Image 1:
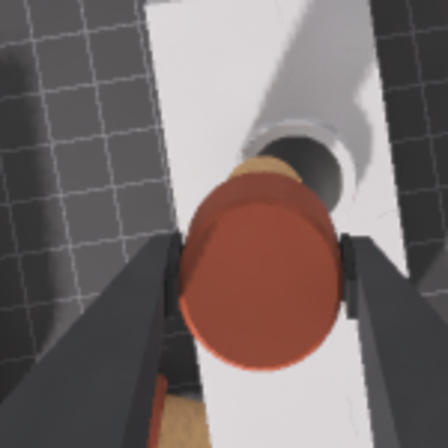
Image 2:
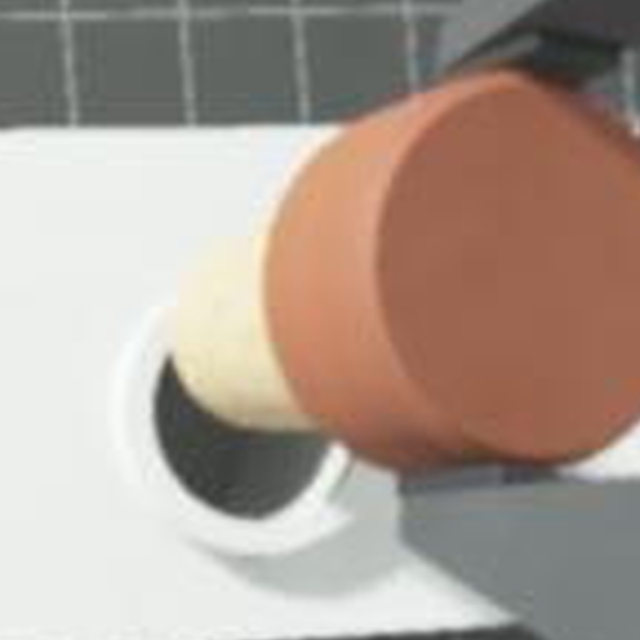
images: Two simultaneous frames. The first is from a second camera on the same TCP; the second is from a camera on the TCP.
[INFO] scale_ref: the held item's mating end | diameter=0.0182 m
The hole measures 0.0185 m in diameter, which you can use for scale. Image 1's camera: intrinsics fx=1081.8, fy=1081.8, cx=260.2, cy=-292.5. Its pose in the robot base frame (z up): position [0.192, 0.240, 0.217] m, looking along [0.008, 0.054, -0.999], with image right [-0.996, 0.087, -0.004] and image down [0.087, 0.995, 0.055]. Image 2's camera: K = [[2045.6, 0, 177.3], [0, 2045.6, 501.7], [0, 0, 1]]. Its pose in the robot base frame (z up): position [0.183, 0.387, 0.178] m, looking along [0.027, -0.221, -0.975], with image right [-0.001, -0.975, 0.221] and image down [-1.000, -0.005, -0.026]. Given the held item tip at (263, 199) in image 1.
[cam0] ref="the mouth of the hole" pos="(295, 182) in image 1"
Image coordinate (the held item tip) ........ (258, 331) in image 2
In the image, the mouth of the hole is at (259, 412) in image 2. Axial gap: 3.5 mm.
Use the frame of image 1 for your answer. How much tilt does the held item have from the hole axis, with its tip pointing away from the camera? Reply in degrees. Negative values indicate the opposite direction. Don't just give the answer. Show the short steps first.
Tip at (263, 199)
30 mm back along its center line: (261, 259)
If it were straight, that would be at (263, 293)
The difference has a component of 32.9 px closer to the camera
At about 6.01 px/mm, that's 32.9 / 6.01 = 5.5 mm
Its back end leans asin(5.5 / 30) = 11° that way, so its tip points farther from the camera
So: 11
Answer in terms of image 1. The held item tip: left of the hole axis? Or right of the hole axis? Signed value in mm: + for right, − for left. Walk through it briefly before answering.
Tip at (263, 199), hole at (295, 182)
Gap along the axis ≈ 3.5 mm
Pushed straight in, it lands at (263, 190)
Its miss has a component of 32.4 px left
Scale that way ≈ 5.2 px/mm
Offset = 32.4 / 5.2 = 6.2 mm
So: -6.2
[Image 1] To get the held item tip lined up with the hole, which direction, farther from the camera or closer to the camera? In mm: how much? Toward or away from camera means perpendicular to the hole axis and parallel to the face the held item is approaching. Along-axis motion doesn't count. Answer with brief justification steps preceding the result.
Image 1: tip at (263, 199), hole at (295, 182)
Image 2: tip at (258, 331), hole at (259, 412)
Let g be the gap along the axis, d the offset away from image 1's camera, and s the offset to the right in image 1
s ≈ -6.2 mm
In image 1 it looks 2.7 mm out along the axis: 0.45 g + 0.89 d + 0.03 s = 2.7
In image 2 it looks 1.6 mm out along the axis: 0.27 g - 0.91 d - 0.31 s = 1.6
Solving: g = 3.6 mm, d = 1.4 mm
So: Closer, 1.4 mm
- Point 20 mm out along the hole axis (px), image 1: (298, 238)
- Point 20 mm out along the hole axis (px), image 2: (330, 393)
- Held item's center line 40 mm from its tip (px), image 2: (532, 271)
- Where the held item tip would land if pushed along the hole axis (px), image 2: (247, 335)
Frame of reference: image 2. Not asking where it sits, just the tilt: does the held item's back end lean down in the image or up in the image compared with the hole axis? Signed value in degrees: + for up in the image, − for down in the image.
-4
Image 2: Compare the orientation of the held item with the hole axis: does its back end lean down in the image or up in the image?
Down
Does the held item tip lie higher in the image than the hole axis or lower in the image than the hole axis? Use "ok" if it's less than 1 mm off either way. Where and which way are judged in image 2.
Higher
